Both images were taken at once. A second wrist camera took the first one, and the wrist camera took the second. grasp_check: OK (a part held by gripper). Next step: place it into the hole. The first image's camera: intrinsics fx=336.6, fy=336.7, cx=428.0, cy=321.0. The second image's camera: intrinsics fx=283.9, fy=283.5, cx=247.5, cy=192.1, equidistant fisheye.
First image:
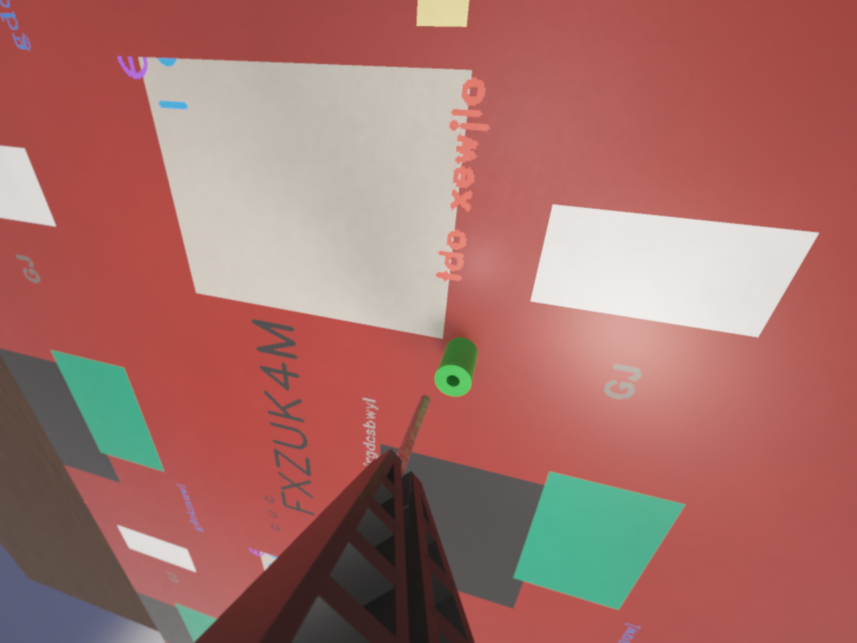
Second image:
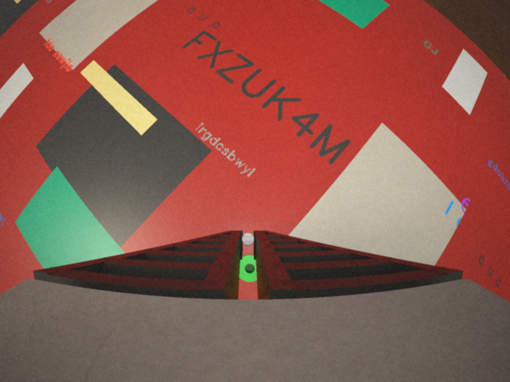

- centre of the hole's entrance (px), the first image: (452, 381)
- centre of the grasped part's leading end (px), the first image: (425, 399)
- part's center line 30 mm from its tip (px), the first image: (404, 452)
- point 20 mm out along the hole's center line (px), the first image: (443, 412)
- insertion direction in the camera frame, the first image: [0.24, -0.42, 0.88]
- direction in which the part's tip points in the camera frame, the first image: [0.24, -0.42, 0.88]
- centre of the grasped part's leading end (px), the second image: (248, 242)
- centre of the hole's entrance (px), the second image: (249, 268)
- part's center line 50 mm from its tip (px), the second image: (248, 239)
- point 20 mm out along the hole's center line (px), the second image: (250, 271)
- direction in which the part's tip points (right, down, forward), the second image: [0.00, 0.20, 0.98]
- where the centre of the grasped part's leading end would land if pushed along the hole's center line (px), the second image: (248, 242)
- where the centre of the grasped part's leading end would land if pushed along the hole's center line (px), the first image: (426, 397)
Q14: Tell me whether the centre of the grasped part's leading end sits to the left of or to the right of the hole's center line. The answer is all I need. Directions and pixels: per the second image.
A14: left
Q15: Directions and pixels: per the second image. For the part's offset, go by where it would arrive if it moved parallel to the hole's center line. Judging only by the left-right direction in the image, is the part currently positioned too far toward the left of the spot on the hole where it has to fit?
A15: Yes
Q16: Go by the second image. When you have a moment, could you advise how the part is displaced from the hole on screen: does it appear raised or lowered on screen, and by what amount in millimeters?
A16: Raised, 15 mm
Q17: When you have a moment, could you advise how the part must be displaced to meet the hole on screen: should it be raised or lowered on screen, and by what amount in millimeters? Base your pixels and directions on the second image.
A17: Lowered, 15 mm
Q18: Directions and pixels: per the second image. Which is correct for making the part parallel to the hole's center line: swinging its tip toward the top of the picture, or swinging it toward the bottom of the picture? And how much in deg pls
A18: 0°
